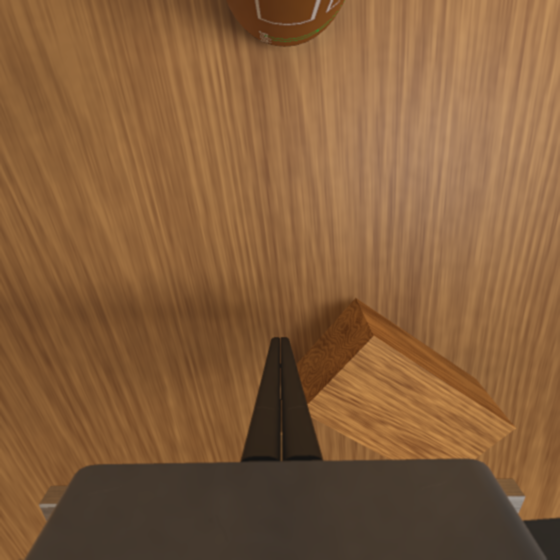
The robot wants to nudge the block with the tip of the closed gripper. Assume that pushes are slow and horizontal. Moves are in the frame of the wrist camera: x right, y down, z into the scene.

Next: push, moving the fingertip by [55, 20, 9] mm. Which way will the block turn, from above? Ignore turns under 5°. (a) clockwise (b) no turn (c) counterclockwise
a

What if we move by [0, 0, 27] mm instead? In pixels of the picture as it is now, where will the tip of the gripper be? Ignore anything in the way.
[280, 331]

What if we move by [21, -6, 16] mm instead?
[318, 322]

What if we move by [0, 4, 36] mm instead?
[280, 336]

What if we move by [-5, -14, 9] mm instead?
[270, 311]
